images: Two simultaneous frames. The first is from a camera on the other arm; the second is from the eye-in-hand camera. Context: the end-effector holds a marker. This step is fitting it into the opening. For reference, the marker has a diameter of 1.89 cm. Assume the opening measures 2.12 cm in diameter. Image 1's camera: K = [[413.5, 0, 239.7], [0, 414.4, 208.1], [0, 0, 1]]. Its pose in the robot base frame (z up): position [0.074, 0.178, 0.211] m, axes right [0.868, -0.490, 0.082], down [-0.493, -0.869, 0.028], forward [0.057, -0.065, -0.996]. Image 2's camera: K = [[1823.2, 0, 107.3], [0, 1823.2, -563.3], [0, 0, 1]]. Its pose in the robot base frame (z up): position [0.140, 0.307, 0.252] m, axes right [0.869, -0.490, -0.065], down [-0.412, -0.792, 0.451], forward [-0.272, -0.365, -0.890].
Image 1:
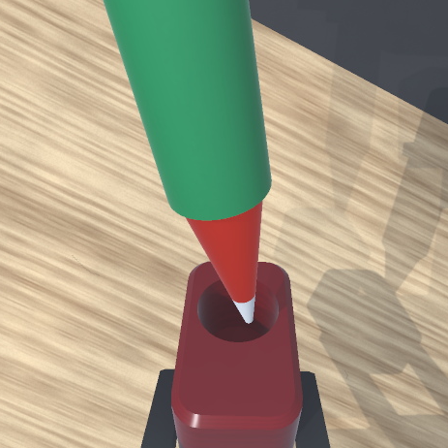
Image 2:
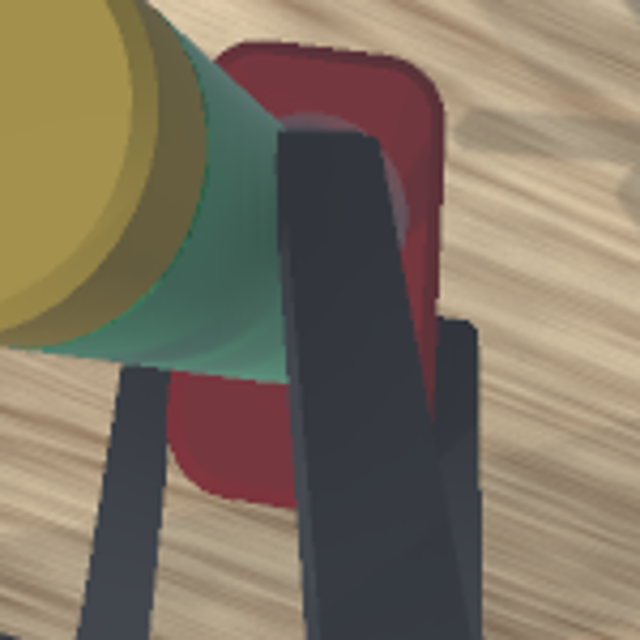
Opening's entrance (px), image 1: (238, 306)
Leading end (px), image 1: (249, 319)
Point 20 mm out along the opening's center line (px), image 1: (239, 251)
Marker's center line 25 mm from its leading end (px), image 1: (231, 241)
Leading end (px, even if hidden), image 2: (333, 292)
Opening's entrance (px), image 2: (313, 210)
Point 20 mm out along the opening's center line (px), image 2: (318, 197)
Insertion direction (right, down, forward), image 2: [0.07, 0.45, 0.89]
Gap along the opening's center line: 5.8 mm
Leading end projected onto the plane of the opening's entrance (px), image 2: (331, 294)
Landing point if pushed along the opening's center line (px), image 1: (248, 334)
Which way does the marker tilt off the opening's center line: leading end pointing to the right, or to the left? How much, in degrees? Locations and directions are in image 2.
9.4 degrees right
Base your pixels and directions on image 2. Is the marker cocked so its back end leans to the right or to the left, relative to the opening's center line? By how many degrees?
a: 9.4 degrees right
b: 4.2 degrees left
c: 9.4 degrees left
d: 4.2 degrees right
c
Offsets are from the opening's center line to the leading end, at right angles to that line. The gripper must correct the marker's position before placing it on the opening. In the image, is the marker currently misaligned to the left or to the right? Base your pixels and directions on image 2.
To the right
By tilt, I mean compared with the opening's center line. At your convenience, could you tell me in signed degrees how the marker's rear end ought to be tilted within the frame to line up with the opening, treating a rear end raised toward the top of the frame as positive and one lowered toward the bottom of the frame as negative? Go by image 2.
-1.6°
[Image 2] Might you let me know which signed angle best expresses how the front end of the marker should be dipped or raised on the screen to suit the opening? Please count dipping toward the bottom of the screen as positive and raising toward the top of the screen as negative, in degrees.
-1.6°
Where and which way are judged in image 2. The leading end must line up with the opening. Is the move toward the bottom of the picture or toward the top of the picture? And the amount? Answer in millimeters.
8.7 mm up
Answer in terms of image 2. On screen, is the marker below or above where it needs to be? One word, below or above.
below
